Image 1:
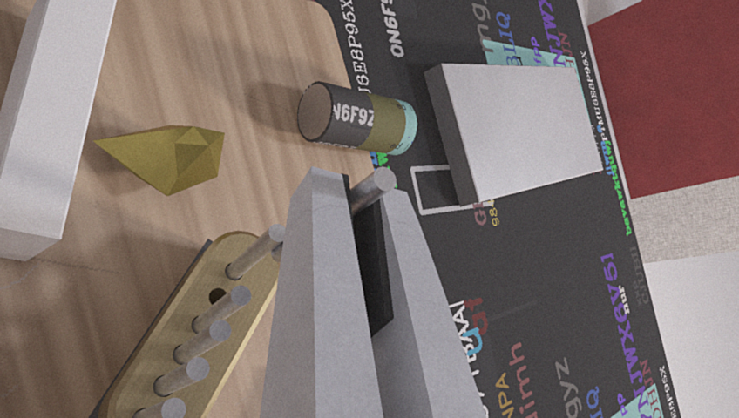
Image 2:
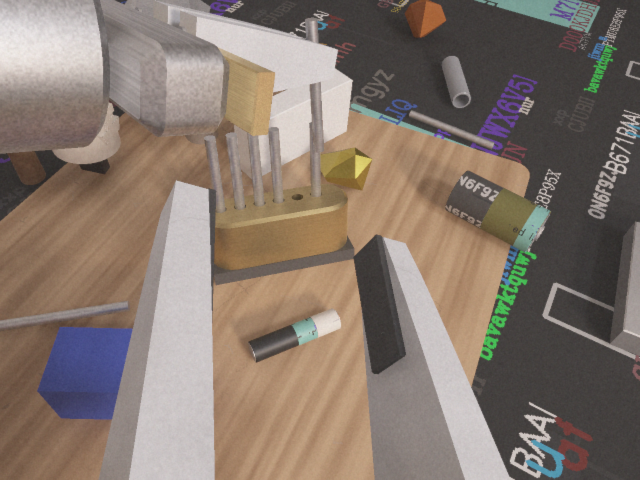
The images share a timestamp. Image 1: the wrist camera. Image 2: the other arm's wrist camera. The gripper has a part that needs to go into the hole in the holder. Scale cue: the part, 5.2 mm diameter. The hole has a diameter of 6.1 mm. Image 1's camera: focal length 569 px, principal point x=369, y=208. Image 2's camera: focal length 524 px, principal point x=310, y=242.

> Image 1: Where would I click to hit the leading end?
x=279, y=253
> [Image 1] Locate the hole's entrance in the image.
x=218, y=297
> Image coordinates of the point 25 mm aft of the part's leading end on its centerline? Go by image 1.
x=314, y=229
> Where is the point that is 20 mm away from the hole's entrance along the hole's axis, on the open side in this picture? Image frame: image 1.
x=237, y=281
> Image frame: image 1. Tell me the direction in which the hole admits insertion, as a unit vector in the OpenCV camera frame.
[-0.48, 0.35, 0.80]
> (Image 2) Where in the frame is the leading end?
x=318, y=149
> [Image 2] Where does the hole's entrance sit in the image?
x=297, y=197
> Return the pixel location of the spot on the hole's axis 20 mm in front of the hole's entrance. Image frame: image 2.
x=295, y=162
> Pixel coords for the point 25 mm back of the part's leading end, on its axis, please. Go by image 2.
x=316, y=100
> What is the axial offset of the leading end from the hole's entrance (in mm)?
28
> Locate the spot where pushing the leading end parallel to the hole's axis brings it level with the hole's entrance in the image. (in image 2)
x=319, y=199
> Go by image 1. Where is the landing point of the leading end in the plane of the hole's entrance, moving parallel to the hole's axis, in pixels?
x=248, y=278
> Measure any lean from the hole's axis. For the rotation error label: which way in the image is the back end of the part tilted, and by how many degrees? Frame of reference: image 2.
Left, 2°
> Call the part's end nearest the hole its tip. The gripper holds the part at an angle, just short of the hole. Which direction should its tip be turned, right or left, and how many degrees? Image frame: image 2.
Left, 2 degrees
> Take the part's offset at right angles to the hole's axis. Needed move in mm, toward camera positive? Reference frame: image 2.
-2 mm
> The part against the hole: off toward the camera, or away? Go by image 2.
toward the camera
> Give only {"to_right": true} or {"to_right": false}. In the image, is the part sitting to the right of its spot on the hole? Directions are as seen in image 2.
{"to_right": true}
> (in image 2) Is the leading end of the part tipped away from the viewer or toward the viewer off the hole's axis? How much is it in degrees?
1° away
